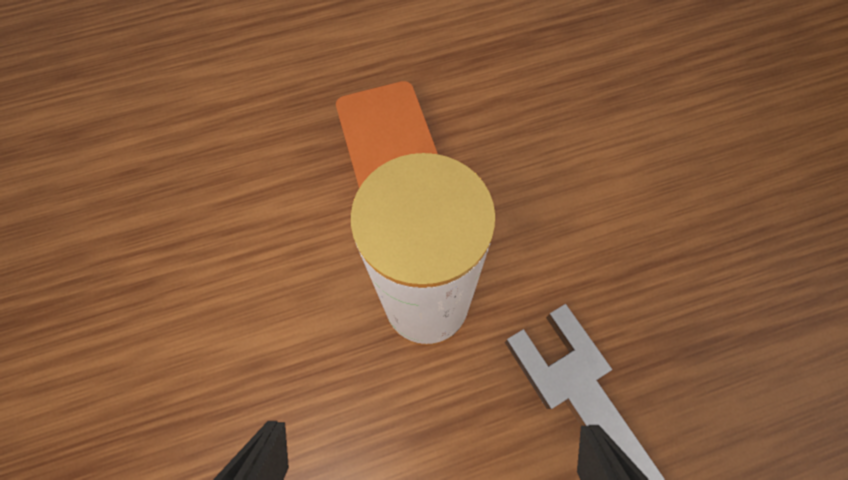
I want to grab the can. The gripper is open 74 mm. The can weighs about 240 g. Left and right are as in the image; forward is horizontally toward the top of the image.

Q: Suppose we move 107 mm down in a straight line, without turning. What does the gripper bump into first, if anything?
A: Nothing
